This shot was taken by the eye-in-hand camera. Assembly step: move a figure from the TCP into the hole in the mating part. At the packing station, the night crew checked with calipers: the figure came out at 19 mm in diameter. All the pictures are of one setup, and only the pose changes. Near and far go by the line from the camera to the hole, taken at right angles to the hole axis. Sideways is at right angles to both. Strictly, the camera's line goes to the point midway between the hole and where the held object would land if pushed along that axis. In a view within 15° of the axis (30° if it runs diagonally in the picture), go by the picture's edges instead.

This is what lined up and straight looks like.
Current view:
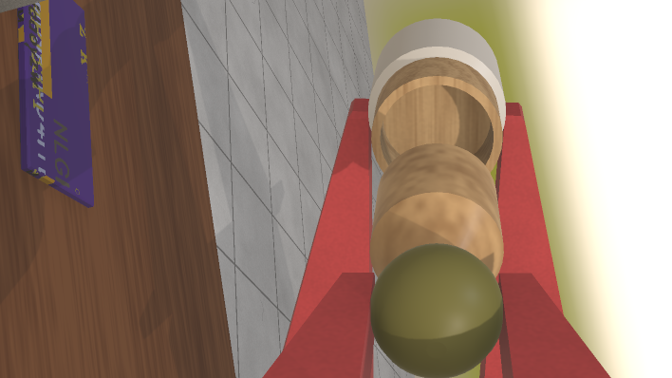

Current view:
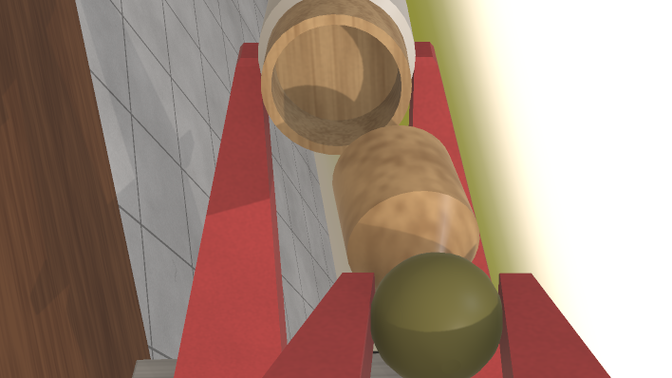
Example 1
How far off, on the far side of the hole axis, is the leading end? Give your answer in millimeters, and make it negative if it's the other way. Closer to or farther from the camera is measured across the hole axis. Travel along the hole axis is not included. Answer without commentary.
10
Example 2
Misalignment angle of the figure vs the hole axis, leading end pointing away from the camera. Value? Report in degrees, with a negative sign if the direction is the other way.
-5.6
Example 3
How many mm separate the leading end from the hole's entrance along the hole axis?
11 mm

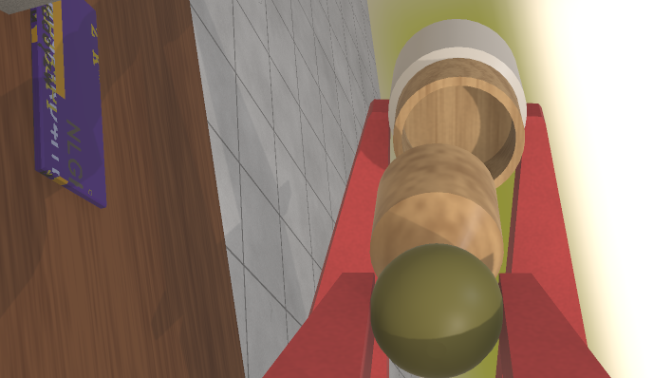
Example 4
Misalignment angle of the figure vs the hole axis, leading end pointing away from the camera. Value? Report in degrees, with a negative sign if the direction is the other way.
0.0
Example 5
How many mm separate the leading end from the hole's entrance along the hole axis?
24 mm

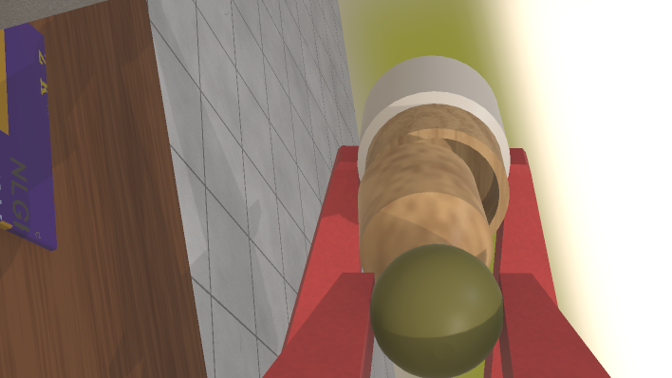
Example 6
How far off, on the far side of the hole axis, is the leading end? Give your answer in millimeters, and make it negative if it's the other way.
-2
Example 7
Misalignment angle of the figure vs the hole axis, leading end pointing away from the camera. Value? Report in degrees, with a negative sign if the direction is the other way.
-0.5
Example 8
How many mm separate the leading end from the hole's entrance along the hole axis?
4 mm

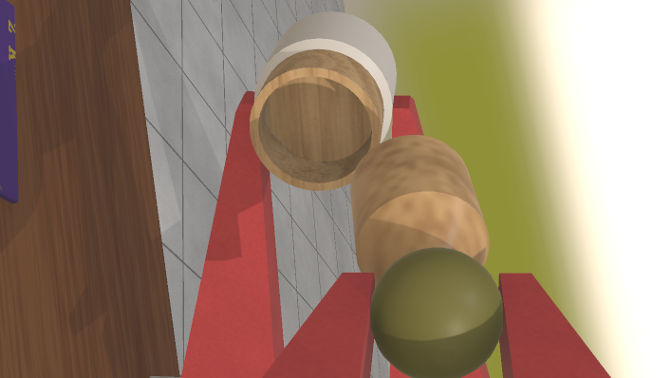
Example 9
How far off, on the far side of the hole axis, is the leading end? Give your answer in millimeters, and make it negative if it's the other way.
-4
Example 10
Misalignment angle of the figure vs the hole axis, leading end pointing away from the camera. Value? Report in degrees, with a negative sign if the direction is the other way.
-2.7
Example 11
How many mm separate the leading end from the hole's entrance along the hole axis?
24 mm

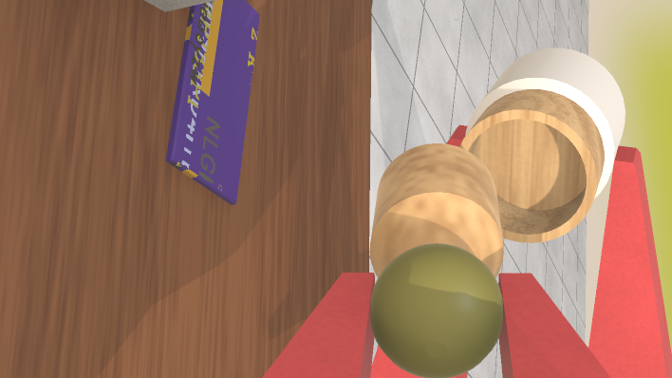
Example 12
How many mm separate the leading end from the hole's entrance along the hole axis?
12 mm

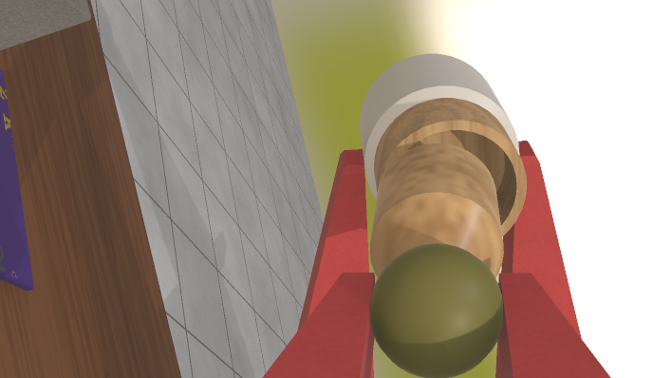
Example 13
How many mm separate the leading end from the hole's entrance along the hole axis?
1 mm

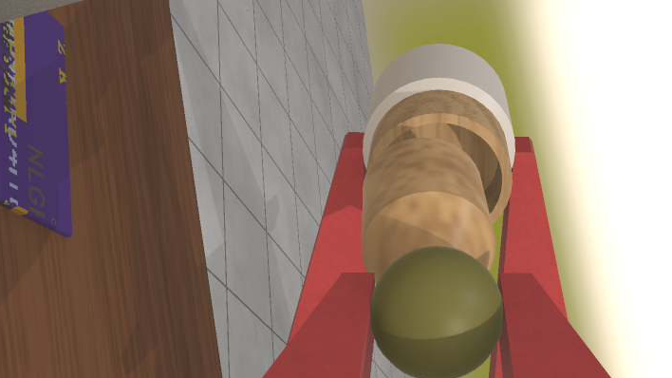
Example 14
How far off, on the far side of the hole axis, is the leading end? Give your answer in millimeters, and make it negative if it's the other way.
-1
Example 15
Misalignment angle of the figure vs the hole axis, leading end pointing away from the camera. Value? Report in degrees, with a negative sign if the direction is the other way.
-2.8
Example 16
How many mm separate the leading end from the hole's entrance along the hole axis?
6 mm
